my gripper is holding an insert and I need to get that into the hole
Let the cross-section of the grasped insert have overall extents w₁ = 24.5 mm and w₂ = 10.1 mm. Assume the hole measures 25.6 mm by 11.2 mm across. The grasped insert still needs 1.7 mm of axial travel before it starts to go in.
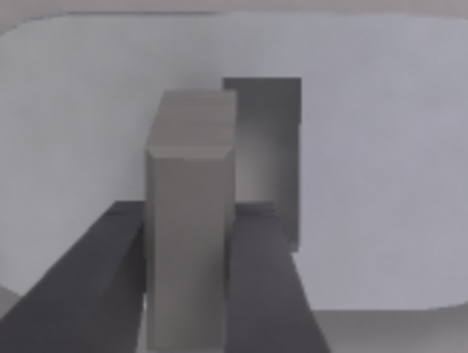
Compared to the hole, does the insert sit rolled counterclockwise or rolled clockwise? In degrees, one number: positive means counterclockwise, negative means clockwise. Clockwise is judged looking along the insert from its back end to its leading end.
0
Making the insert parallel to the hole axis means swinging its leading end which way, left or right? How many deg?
0°
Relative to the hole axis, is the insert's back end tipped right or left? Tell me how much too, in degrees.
0°
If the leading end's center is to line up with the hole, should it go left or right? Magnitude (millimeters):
right, 9 mm
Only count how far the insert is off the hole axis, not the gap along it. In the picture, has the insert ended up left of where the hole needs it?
Yes
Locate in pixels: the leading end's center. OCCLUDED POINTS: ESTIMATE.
[200, 174]
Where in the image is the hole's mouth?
[261, 166]
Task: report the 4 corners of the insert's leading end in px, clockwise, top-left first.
[172, 97], [228, 97], [227, 250], [173, 249]
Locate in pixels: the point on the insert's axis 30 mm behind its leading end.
[191, 236]
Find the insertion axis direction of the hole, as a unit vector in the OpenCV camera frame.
[0.01, -0.16, 0.99]
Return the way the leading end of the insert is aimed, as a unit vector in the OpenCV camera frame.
[0.01, -0.16, 0.99]
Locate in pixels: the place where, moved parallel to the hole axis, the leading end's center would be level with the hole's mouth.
[200, 171]
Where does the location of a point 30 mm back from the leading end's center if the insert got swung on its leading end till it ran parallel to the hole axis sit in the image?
[191, 236]
